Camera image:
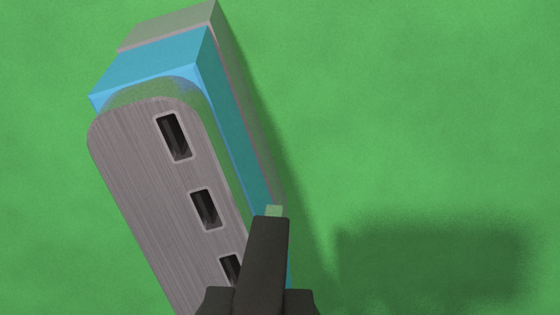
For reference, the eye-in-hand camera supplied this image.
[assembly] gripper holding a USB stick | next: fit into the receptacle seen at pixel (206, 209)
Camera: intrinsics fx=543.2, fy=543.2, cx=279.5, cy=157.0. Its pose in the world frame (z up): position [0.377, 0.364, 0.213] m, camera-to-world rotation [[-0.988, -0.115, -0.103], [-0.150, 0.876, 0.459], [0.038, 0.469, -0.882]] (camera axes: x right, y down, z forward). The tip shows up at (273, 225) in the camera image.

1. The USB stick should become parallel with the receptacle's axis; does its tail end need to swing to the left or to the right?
right

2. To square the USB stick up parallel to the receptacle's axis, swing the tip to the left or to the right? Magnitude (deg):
left, 6°

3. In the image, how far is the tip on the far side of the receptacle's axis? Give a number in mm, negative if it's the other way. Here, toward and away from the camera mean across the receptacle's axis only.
3

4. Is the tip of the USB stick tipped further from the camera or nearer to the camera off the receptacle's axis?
further

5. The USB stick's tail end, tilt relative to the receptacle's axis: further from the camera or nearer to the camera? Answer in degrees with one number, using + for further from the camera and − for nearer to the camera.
-9

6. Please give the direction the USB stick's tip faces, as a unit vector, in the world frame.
[-0.12, 0.14, -0.98]

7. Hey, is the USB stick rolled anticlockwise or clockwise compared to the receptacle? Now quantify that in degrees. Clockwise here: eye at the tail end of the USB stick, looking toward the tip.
clockwise, 20°

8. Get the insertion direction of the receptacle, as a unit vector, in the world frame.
[0.00, 0.00, -1.00]

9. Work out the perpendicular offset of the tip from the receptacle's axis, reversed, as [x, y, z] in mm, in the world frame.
[18.1, -1.1, 0.0]

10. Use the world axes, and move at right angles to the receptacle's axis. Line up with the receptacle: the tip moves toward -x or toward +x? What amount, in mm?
+x, 18 mm

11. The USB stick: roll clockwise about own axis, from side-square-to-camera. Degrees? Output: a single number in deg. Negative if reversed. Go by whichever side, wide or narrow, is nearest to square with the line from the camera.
-6

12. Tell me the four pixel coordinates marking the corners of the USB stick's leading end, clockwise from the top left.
(266, 203), (283, 205), (280, 245), (264, 244)

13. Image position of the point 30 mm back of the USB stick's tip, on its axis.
(263, 287)

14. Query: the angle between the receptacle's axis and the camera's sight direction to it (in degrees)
34°

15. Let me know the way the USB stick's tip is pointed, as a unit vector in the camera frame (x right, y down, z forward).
[0.06, -0.33, 0.94]

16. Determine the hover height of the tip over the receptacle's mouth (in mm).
2 mm

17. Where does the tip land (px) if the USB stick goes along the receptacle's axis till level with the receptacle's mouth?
(273, 220)

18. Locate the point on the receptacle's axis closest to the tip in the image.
(205, 214)

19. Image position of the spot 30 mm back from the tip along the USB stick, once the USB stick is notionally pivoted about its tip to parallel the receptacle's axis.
(277, 304)
